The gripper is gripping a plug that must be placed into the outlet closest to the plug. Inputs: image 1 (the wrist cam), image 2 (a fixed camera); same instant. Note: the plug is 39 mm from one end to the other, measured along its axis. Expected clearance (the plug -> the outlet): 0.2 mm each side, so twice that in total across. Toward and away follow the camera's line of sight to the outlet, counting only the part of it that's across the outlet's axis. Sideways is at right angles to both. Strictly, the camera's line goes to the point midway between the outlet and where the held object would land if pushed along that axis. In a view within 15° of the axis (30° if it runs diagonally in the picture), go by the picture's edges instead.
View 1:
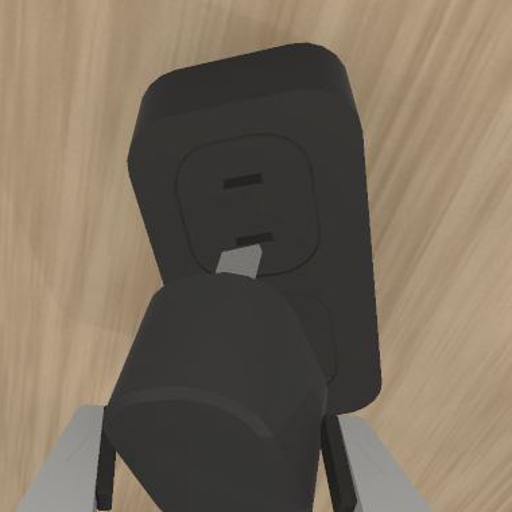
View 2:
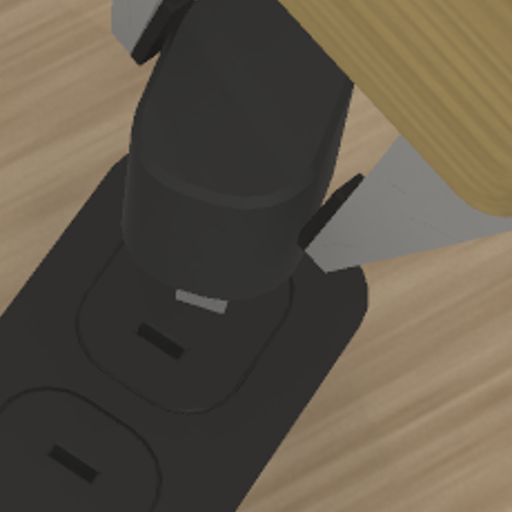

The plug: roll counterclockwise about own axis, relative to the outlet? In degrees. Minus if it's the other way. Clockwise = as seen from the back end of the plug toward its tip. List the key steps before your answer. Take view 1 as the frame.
Across its tip, its midline runs from (238, 283) to (275, 276)
Matched to the outlet, that would run from (237, 280) to (276, 279)
So it's rolled about 12° counterclockwise
Answer: 12
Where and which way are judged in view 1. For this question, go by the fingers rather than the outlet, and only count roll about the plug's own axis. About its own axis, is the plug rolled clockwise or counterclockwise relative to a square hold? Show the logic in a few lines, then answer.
Across its tip, its midline runs from (238, 283) to (275, 276)
Square in the fingers, that would run from (237, 276) to (276, 284)
So it's rolled about 28° counterclockwise
Answer: Counterclockwise
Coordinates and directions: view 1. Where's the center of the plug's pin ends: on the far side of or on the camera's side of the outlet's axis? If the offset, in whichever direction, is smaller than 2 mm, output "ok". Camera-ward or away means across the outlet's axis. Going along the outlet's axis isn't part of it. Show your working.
View 1: tip at (256, 280), outlet at (247, 212)
View 2: tip at (216, 263), outlet at (185, 305)
Let g be the gap along the axis, d the offset away from view 1's camera, and s the offset to the right in view 1
s ≈ 1.3 mm
In view 1 it looks 11.0 mm out along the axis: 0.55 g + 0.84 d - 0.01 s = 11.0
In view 2 it looks 6.7 mm out along the axis: 0.47 g - 0.86 d - 0.21 s = 6.7
Solving: g = 17.7 mm, d = 1.5 mm
Answer: ok
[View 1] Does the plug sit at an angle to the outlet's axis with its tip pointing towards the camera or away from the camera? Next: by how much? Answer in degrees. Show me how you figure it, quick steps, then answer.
If it were straight, the plug would be seen about 39° from end-on
It's seen about 41° from end-on
Its back end leans 41 - 39 = 2° away from the camera, so its tip points towards the camera
Answer: 2 deg towards
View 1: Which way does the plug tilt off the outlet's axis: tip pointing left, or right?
Right
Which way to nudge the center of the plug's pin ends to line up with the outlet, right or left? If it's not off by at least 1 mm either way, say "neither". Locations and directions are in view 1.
Left
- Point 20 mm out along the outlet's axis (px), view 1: (248, 281)
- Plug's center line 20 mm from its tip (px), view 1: (233, 369)
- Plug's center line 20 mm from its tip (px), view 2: (231, 178)
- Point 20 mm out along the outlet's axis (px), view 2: (221, 241)
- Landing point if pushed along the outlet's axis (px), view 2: (184, 319)
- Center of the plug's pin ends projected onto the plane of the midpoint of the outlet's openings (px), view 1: (255, 219)
